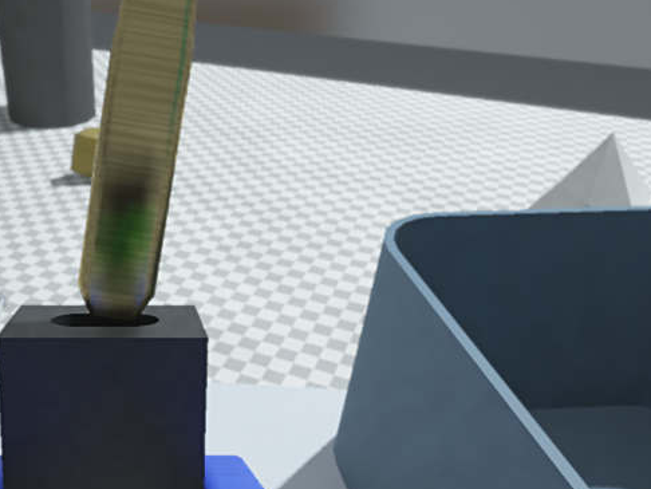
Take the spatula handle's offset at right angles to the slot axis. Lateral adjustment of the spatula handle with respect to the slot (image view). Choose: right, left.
Left
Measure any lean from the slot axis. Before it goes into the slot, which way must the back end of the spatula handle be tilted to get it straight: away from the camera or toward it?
The back end must be tilted 7° toward the camera.
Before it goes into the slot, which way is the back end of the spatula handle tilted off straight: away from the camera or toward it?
The back end is tilted 7° away from the camera.
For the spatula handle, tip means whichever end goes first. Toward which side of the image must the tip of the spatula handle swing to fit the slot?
Right
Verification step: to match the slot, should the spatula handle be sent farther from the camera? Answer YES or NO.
YES
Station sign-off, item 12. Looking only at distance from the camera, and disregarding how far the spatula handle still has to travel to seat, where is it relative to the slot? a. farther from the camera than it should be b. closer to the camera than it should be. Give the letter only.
b
